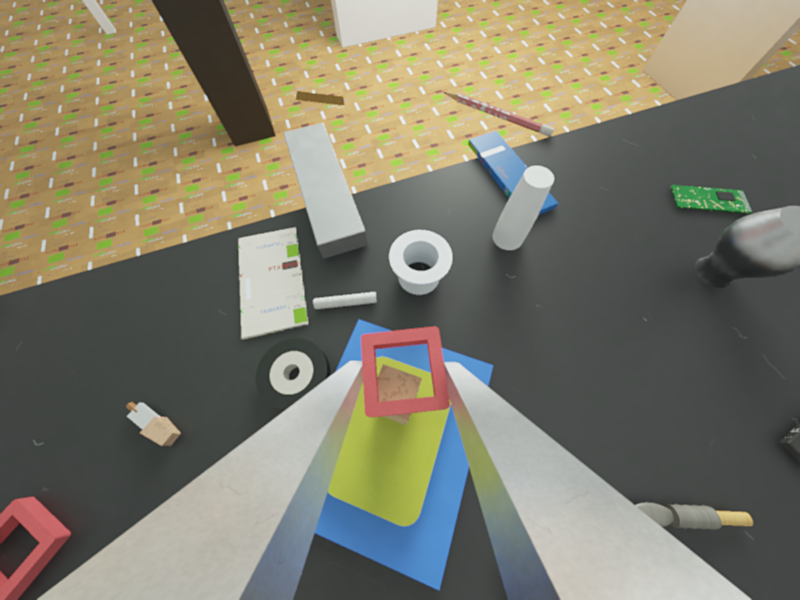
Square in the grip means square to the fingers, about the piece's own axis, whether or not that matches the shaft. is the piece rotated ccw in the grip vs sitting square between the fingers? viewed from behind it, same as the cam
yes
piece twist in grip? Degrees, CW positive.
-7°
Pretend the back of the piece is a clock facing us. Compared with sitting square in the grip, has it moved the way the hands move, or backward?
It has moved backward, 7°.
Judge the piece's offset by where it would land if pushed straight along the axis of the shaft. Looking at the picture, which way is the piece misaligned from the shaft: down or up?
Up
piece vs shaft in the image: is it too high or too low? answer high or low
high
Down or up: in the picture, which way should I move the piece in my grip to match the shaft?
down
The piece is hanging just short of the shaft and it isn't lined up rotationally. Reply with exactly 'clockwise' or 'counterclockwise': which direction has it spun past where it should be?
counterclockwise
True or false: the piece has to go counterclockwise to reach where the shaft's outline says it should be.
False.
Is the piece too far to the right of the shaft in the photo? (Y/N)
Y
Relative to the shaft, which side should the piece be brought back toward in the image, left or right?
Left
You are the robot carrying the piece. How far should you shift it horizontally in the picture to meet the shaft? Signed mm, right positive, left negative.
-3.8 mm
